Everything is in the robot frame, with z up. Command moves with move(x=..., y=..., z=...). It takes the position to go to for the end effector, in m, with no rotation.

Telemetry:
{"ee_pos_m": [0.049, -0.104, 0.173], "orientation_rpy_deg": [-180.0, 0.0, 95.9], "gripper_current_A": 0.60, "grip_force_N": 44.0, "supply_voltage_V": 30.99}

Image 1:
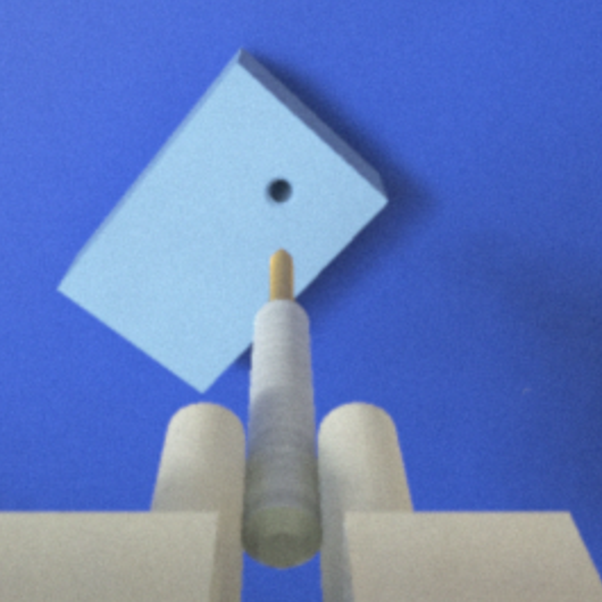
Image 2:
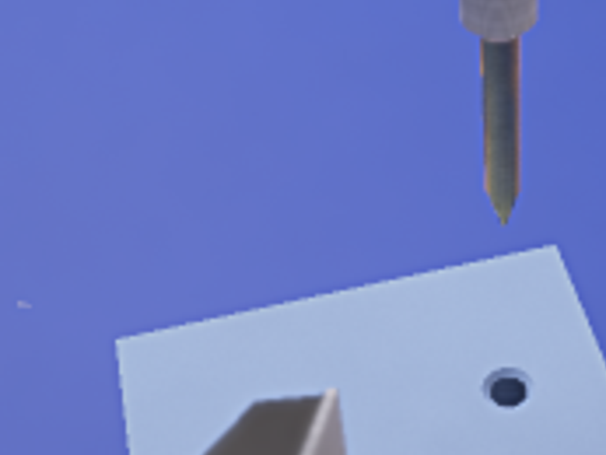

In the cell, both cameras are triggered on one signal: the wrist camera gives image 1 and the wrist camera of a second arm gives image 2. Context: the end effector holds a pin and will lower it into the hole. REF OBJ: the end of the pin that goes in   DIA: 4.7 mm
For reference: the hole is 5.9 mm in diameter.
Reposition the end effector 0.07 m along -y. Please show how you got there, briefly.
Now at [0.049, -0.104, 0.173]
Move by [0.000, -0.070, 0.000]
x: 0.049 + 0.000 = 0.049
y: -0.104 - 0.070 = -0.174
z: 0.173 + 0.000 = 0.173
So: move(x=0.049, y=-0.174, z=0.173)
